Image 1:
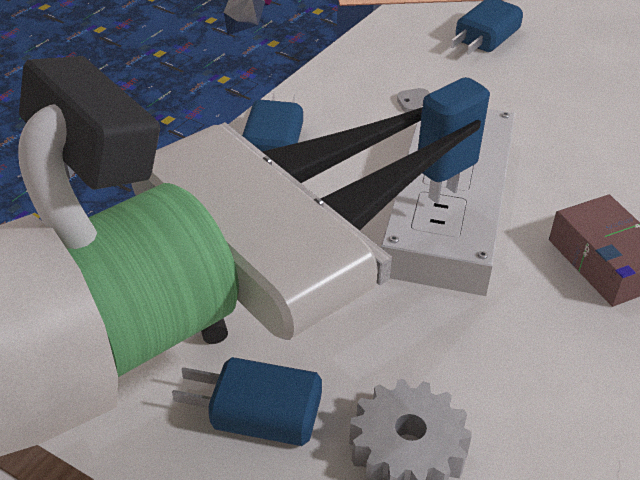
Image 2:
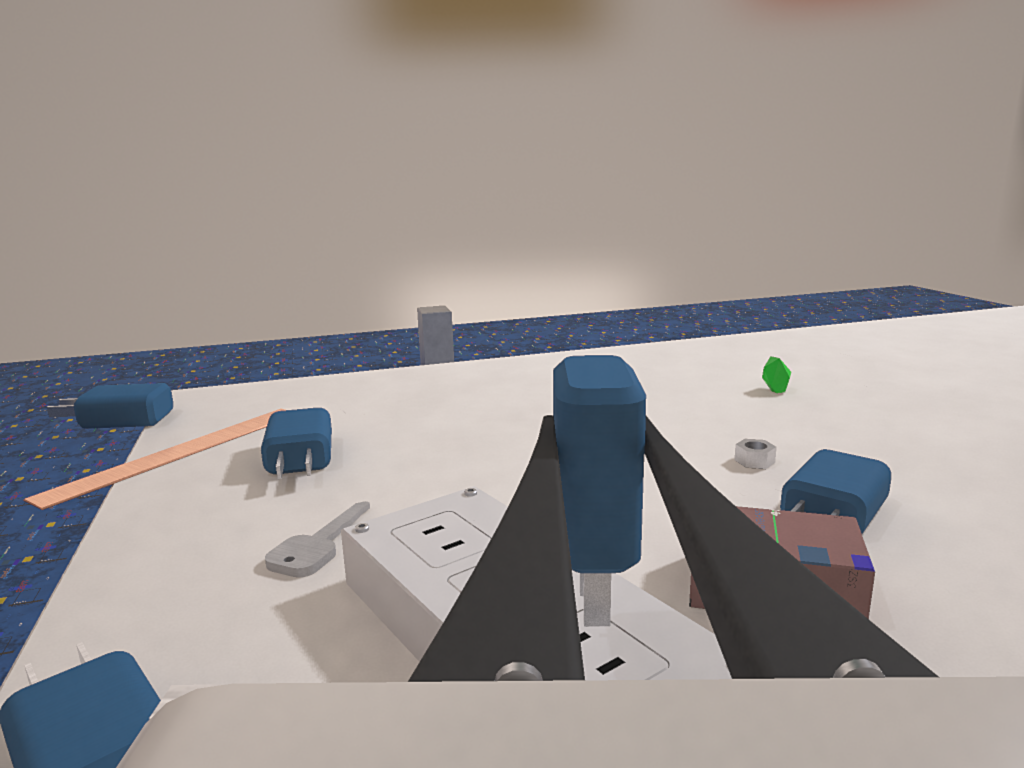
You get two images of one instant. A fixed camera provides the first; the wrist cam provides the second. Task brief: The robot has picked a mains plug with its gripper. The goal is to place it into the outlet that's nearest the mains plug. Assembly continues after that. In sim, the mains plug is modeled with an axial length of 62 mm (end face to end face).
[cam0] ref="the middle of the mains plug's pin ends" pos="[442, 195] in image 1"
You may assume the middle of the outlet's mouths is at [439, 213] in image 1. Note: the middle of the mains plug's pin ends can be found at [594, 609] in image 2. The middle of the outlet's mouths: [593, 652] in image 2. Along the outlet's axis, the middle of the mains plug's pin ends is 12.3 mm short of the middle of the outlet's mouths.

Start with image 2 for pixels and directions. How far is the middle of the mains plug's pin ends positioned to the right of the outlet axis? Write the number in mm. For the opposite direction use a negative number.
0.1
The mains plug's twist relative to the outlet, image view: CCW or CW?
CW
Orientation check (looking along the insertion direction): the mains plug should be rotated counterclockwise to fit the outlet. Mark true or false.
True
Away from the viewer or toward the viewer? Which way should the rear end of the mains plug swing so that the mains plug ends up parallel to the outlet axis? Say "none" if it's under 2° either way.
none
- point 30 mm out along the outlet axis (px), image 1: [445, 167]
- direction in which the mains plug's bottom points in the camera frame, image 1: [-0.02, 0.73, 0.68]
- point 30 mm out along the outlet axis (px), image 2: [594, 547]
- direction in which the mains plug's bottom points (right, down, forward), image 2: [0.02, 0.95, 0.30]
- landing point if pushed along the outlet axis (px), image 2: [594, 651]
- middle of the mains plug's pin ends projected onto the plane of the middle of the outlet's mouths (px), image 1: [439, 213]
